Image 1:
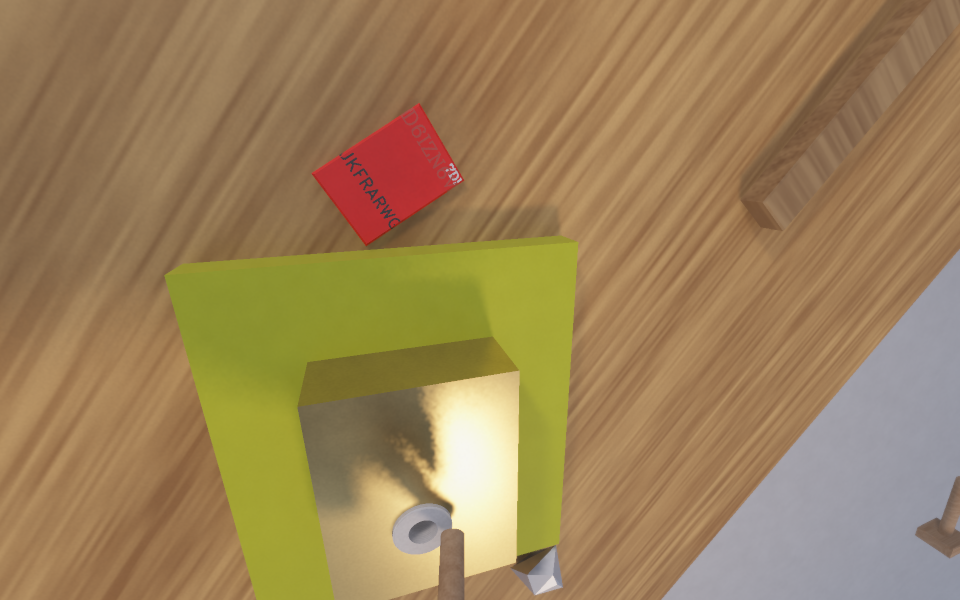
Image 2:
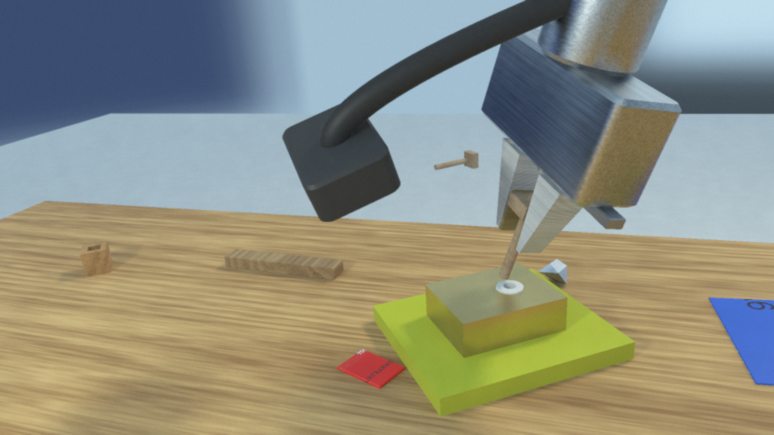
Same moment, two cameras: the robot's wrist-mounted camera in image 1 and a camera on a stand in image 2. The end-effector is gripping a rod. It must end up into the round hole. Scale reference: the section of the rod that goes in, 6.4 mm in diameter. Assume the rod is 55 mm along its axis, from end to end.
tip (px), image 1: (452, 535)
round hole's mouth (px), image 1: (423, 532)
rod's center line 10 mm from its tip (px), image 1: (451, 575)
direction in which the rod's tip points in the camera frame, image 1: [-0.03, -0.51, 0.86]
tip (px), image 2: (503, 276)
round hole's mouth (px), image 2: (509, 285)
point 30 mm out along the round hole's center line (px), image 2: (510, 240)
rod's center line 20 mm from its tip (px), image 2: (513, 249)
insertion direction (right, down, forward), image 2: [0.07, 0.93, 0.36]
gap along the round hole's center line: 3.2 mm
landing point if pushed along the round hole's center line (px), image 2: (503, 280)
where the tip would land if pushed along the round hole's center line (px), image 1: (450, 525)
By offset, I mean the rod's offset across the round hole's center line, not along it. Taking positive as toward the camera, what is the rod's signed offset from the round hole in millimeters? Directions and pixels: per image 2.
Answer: -6.5 mm
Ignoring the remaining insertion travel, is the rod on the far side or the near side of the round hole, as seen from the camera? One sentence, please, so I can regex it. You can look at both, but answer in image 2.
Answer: It is on the far side.
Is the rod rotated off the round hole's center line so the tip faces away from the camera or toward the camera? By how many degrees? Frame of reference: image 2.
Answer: away, 7°
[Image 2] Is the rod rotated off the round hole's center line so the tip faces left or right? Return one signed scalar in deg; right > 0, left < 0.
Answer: -17
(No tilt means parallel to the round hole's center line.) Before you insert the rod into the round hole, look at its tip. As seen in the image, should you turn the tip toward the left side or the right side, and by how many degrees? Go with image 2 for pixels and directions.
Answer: The right side, 17 degrees
